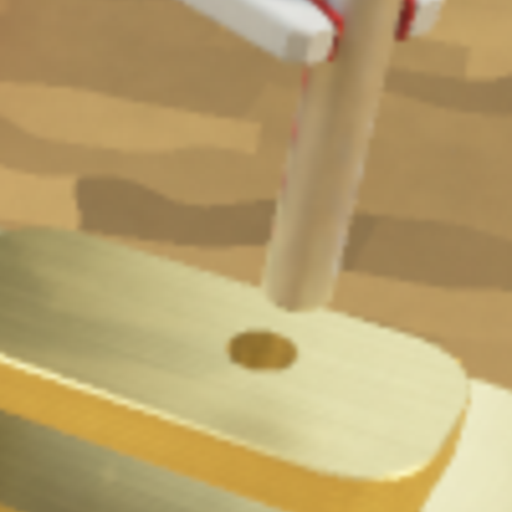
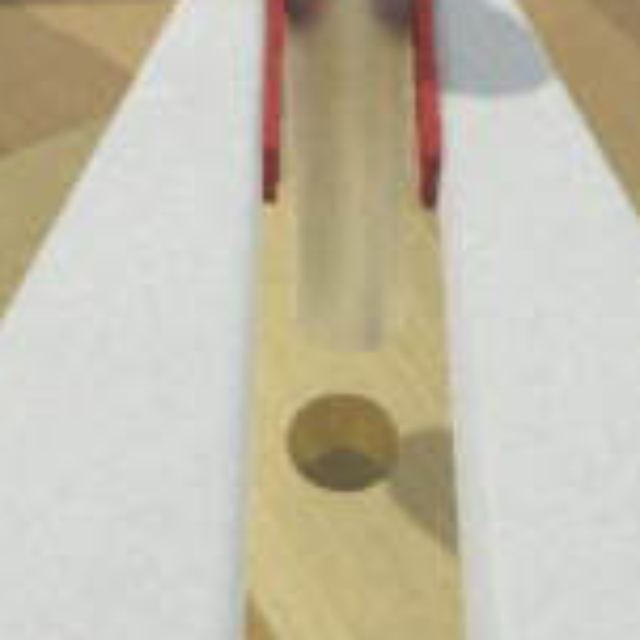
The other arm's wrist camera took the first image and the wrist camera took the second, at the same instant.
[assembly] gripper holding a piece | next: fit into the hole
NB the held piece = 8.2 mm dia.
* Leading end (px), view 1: [295, 296]
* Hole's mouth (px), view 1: [262, 350]
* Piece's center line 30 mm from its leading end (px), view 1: [350, 44]
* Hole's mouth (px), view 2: [343, 441]
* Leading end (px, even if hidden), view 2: [348, 315]
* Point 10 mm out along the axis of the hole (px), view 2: [348, 364]
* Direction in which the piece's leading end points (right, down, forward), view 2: [0.02, 0.77, 0.64]
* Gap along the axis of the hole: 10.2 mm
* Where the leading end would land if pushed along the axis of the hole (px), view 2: [343, 394]
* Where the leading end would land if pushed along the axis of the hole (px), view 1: [282, 369]
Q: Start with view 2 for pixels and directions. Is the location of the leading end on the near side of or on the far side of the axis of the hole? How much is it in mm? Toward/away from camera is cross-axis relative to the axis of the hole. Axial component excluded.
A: Far side, 4.2 mm
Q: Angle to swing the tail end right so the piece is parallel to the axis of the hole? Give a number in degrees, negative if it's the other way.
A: 2
